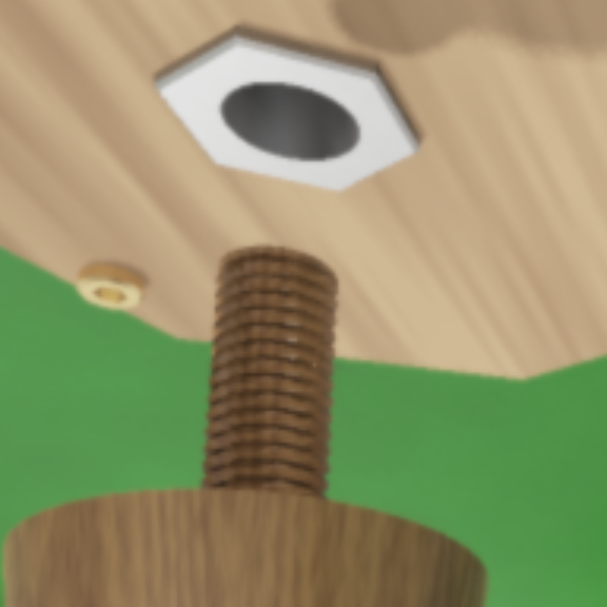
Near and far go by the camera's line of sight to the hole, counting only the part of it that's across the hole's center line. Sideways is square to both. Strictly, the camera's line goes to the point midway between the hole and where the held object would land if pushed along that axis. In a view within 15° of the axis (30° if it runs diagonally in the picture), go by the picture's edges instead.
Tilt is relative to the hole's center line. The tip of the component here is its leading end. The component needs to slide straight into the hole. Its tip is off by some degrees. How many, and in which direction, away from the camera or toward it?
1.8 degrees, toward the camera.
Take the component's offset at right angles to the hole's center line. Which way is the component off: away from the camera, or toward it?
toward
